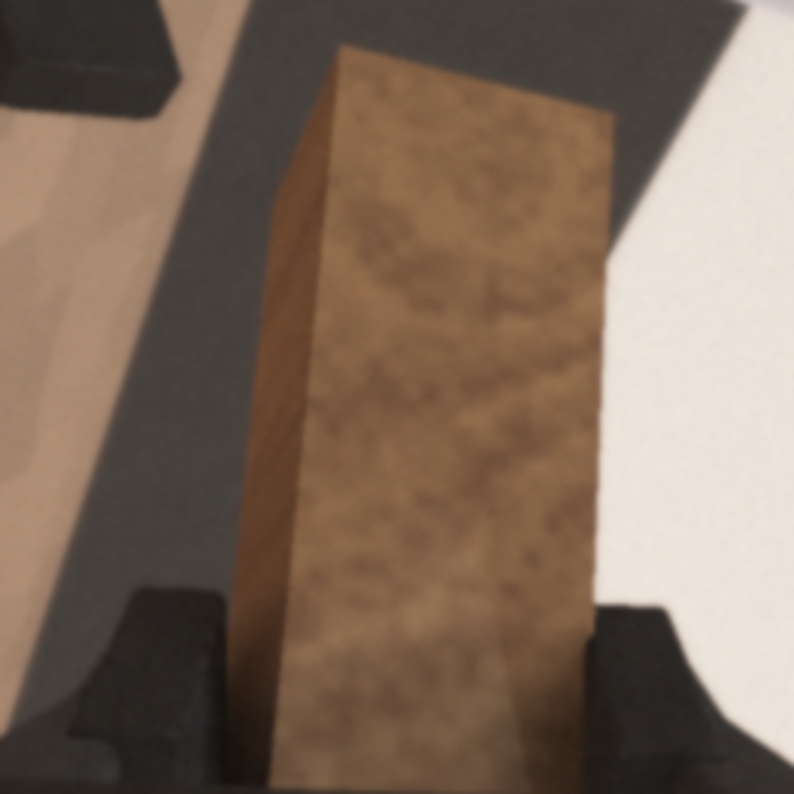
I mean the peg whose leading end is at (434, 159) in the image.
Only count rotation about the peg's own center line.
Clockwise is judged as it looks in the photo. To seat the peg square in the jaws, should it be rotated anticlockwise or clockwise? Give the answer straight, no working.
Anticlockwise
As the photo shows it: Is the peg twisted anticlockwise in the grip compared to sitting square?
No
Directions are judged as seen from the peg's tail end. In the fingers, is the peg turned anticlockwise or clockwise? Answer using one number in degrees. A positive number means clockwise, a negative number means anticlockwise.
16.4
